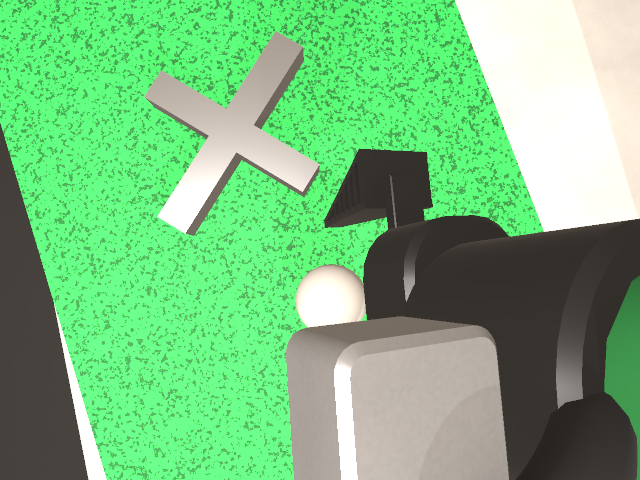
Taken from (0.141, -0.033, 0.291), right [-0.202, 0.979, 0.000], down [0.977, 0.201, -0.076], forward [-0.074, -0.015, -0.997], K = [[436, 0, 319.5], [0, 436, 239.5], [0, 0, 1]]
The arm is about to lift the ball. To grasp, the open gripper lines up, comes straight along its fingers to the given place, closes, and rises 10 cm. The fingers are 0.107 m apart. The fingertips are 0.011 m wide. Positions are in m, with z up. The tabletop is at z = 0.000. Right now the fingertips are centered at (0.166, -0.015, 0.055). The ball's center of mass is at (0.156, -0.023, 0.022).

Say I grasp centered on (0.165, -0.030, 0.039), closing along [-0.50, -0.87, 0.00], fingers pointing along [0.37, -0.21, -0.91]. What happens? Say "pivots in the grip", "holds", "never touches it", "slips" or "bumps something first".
slips
